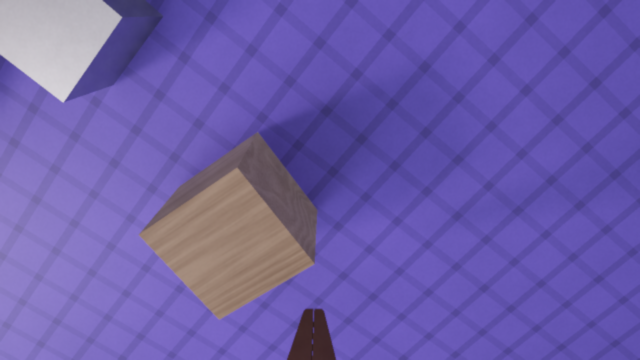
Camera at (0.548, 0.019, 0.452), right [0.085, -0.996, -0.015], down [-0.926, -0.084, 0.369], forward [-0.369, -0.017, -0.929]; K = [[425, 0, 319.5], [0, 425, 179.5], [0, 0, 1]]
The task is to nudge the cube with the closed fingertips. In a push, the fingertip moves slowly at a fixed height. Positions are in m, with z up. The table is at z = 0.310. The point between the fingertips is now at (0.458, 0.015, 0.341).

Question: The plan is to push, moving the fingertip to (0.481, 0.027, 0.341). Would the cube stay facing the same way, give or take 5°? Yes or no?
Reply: No

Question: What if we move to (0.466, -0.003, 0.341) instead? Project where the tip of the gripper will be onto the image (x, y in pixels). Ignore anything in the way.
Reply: (371, 297)

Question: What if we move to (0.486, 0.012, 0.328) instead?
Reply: (328, 217)

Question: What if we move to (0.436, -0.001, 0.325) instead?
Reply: (352, 337)
